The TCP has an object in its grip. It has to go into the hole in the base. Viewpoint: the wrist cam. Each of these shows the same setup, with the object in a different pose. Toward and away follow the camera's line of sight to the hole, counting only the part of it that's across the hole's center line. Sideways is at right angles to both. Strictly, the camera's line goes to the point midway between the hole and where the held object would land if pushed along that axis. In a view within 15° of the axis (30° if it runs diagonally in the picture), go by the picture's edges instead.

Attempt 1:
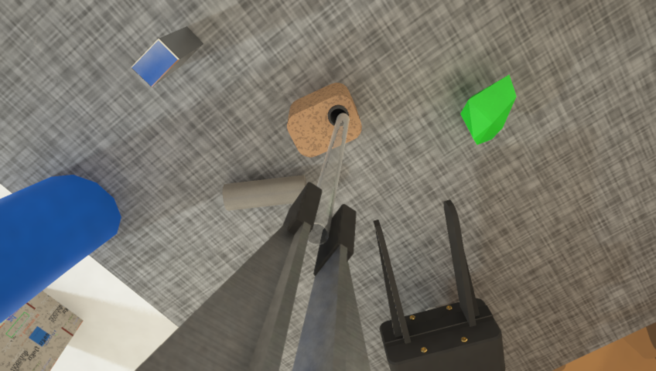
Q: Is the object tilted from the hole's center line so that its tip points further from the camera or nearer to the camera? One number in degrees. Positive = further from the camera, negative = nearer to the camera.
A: 5
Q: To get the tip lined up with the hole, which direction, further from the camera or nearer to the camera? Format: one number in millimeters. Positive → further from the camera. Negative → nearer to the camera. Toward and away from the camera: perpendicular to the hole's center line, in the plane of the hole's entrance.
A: 0.0
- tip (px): (343, 119)

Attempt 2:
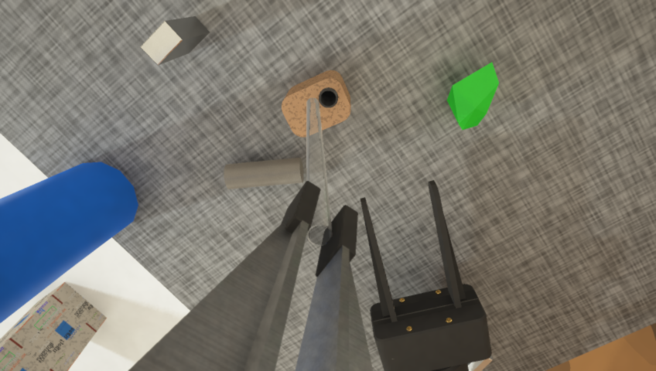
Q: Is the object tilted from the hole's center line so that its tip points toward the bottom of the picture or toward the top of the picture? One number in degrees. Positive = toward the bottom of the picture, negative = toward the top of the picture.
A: -2
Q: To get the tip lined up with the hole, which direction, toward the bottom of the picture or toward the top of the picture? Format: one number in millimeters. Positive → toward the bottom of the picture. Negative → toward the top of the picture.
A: 4.4
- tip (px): (312, 104)

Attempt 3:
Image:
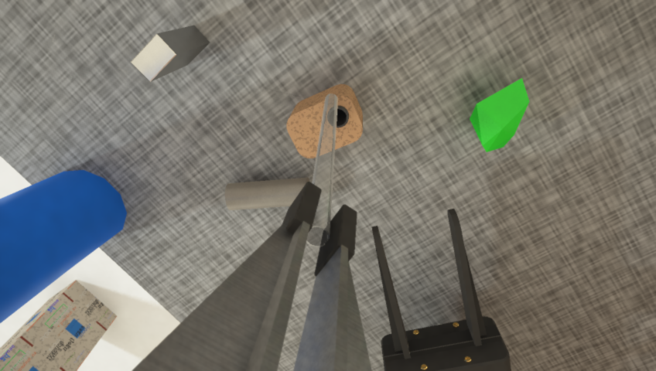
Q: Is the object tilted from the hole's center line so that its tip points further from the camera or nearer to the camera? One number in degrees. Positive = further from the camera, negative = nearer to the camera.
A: -3
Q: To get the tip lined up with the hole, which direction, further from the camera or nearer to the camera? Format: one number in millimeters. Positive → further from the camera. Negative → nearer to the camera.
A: 11.0
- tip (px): (331, 99)

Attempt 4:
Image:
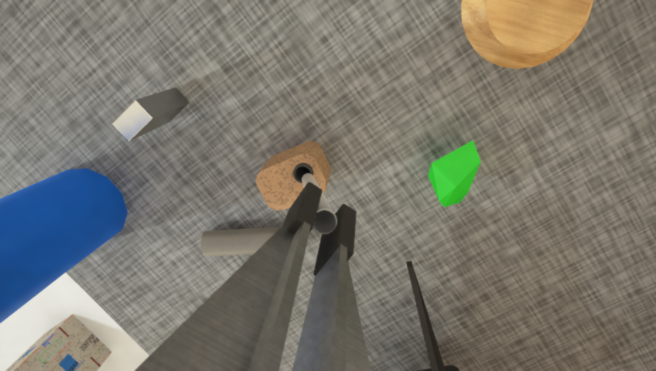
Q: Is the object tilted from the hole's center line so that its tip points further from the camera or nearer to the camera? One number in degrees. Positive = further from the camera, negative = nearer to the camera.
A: 17
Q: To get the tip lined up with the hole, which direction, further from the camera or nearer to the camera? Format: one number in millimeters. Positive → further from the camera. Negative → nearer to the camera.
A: 2.6
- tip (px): (308, 179)

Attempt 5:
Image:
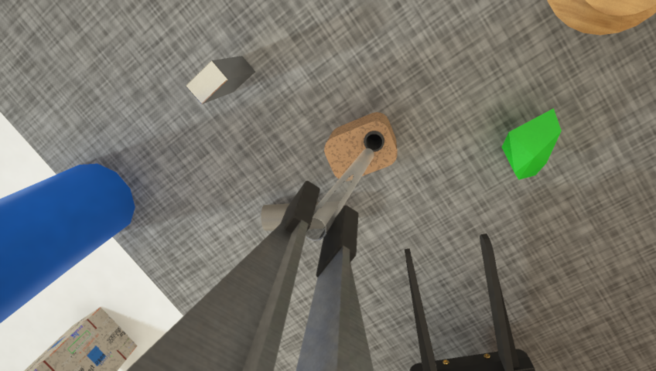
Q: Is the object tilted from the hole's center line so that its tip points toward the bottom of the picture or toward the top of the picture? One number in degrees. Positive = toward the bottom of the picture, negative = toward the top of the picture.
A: 6
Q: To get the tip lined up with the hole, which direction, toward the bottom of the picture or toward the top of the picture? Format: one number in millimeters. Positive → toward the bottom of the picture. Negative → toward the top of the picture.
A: -6.1
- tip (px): (367, 154)

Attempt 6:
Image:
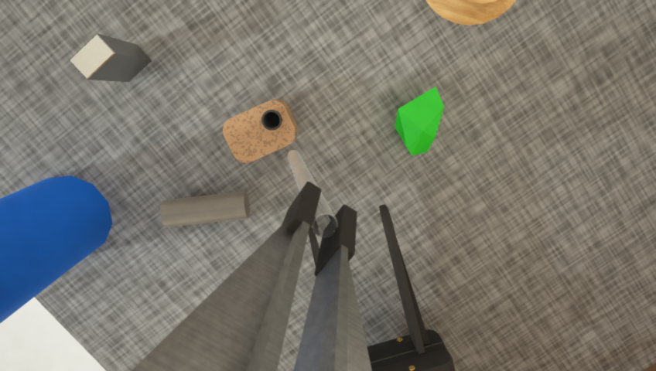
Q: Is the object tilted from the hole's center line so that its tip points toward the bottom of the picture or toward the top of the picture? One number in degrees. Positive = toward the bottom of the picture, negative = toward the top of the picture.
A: 0
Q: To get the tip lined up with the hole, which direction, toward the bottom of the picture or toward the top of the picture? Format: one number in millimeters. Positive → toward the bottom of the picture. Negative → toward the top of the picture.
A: -23.8
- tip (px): (293, 156)
